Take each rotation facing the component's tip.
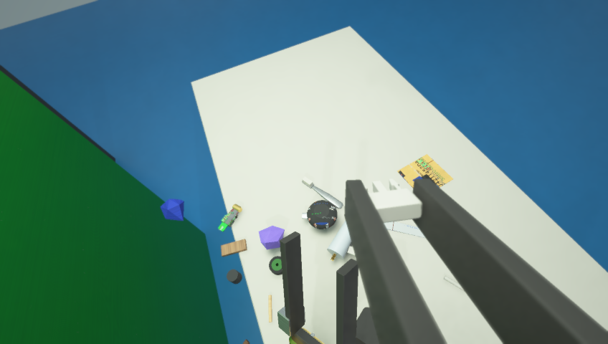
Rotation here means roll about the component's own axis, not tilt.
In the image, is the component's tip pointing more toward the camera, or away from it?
Away
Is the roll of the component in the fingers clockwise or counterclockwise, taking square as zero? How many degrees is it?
8° clockwise
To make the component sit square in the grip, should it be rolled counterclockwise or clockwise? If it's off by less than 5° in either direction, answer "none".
Counterclockwise
